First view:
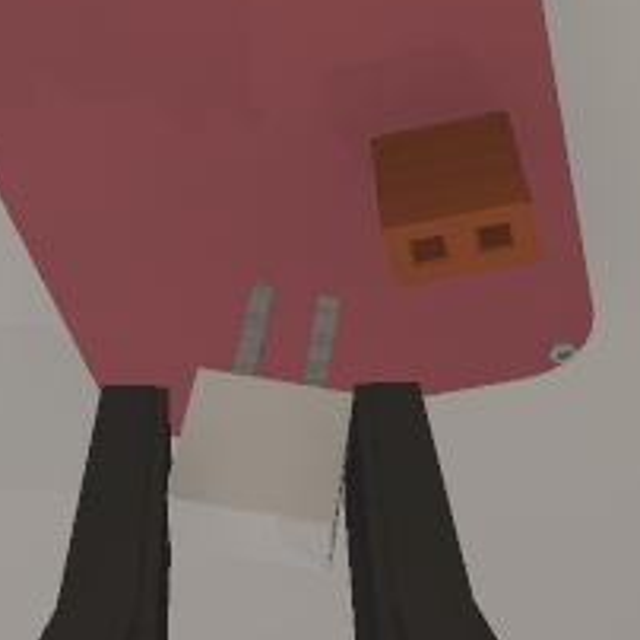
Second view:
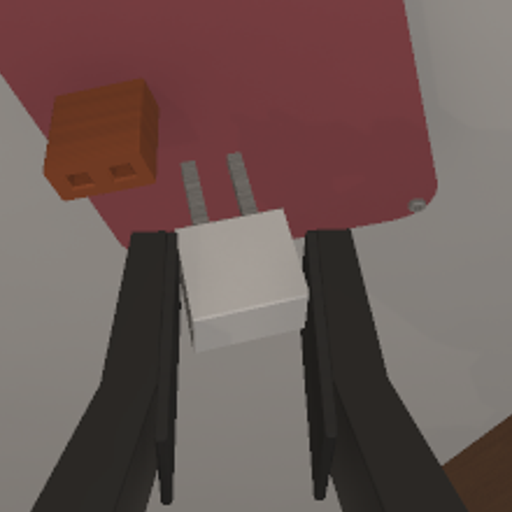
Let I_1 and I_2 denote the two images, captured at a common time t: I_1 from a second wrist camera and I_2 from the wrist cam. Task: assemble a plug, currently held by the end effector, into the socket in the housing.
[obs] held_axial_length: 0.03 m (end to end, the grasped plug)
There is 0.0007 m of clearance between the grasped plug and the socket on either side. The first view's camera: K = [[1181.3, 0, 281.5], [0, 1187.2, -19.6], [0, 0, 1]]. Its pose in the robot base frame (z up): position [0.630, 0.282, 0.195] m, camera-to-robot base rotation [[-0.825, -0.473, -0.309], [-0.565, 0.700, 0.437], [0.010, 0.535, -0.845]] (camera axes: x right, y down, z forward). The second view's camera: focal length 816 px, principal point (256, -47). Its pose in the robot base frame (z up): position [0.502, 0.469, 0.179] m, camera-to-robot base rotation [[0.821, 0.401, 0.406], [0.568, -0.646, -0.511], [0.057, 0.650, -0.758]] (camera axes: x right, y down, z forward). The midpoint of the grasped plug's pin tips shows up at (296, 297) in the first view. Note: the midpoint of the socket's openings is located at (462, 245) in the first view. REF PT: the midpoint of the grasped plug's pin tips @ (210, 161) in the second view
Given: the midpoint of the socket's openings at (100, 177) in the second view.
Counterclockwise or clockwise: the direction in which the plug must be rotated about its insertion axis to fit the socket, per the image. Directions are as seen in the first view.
counterclockwise

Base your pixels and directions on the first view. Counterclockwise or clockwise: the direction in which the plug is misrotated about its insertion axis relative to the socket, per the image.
clockwise

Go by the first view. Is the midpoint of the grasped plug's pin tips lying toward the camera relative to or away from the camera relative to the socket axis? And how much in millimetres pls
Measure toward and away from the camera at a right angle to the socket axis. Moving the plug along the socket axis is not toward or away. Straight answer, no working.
Away, 3.8 mm

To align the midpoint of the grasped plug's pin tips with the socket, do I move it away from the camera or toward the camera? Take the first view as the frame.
Toward

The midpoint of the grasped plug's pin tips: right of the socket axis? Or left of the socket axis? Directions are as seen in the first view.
Left

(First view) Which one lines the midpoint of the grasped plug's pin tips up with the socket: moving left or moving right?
Right

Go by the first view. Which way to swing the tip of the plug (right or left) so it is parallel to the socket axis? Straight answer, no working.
Left

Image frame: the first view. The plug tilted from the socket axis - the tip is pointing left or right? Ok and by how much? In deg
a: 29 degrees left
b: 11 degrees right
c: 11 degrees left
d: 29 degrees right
b

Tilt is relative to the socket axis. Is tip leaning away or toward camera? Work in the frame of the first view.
toward

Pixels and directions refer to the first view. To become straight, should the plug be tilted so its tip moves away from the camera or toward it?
It should be tilted so its tip moves away from the camera.

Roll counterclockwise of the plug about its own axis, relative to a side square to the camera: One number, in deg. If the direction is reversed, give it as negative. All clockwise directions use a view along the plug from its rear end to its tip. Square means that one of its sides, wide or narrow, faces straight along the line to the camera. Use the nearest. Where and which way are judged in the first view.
6
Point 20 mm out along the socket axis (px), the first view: (489, 384)
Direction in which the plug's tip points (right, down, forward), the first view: [0.17, -0.58, 0.80]
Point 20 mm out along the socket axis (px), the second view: (89, 285)
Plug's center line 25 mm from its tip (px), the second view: (243, 293)
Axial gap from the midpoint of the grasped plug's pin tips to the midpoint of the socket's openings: 2.2 mm
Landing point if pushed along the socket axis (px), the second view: (210, 151)
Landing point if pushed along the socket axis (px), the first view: (296, 283)

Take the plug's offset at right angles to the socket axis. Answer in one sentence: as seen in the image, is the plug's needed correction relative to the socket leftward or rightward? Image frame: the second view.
Its needed correction is leftward.

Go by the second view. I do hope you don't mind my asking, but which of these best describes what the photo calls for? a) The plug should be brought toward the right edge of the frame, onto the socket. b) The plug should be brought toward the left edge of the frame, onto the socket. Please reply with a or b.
b
